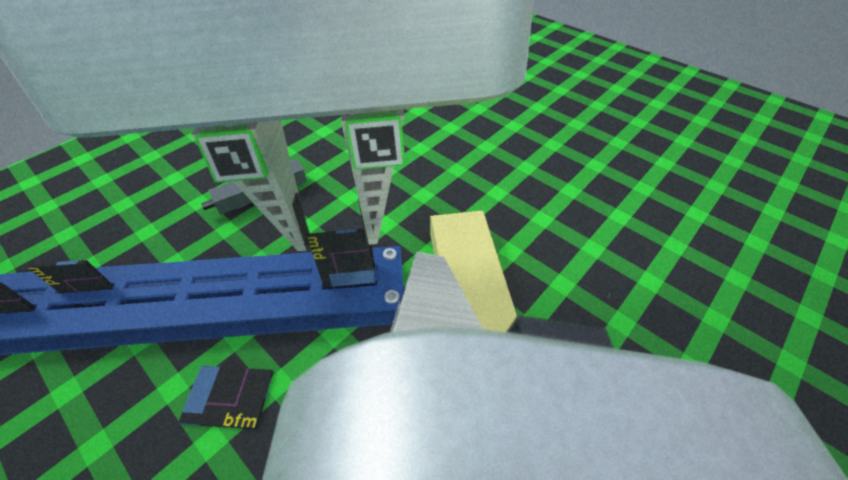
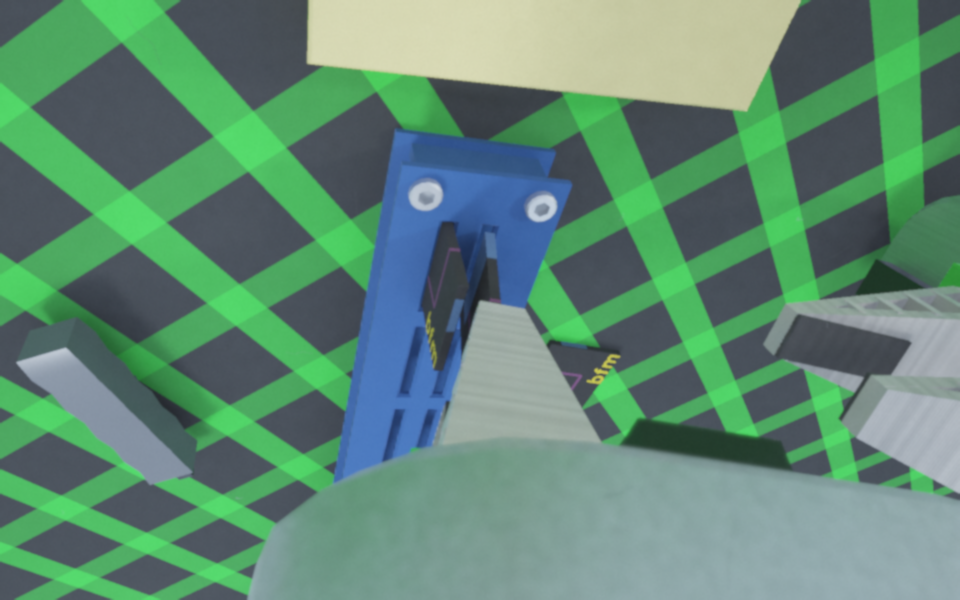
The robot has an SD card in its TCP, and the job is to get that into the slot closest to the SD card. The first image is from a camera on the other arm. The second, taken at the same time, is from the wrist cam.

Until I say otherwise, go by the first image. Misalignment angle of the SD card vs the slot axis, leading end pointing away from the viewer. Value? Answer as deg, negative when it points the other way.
-8
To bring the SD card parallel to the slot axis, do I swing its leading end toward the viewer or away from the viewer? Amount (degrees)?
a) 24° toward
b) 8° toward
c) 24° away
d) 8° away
d
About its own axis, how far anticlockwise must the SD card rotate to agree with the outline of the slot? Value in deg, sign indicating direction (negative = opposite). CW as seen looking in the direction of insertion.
0
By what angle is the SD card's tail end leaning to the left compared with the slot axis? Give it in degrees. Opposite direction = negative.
0
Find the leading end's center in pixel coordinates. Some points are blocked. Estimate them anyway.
(349, 283)
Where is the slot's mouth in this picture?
(349, 284)
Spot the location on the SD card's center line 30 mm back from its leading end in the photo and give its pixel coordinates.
(336, 235)
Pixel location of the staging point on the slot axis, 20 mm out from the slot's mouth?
(343, 258)
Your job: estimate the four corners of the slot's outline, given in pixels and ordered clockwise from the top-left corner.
(323, 283), (376, 279), (376, 284), (323, 288)
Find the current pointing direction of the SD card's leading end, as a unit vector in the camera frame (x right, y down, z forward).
[0.06, 0.73, 0.68]
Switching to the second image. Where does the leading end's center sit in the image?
(476, 274)
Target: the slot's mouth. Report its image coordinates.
(475, 271)
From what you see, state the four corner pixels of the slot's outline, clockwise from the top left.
(483, 226), (495, 228), (469, 312), (457, 311)
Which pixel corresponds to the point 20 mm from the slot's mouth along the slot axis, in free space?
(493, 335)
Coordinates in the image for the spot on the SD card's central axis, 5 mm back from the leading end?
(477, 289)
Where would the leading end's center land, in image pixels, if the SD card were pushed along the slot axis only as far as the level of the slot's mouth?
(475, 272)
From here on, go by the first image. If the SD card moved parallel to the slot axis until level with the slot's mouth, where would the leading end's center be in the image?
(349, 284)
